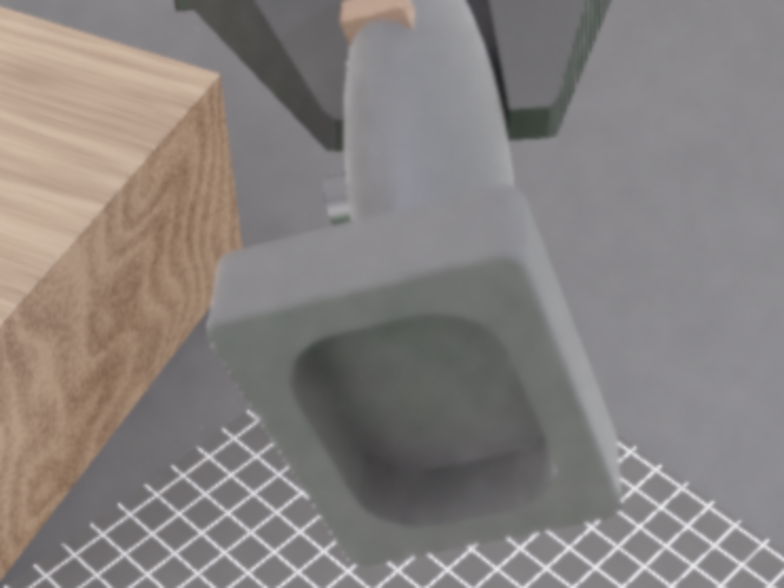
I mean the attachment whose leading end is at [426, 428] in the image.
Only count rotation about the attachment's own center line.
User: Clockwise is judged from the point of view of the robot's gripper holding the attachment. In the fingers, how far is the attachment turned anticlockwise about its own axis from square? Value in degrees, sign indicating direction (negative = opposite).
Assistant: -19

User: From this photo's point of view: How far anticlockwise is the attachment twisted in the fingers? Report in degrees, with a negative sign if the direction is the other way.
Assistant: +19

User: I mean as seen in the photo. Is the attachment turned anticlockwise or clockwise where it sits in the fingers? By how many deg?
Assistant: Anticlockwise, 19 deg

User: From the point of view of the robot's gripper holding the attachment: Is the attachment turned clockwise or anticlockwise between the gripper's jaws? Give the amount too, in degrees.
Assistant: Clockwise, 19 deg
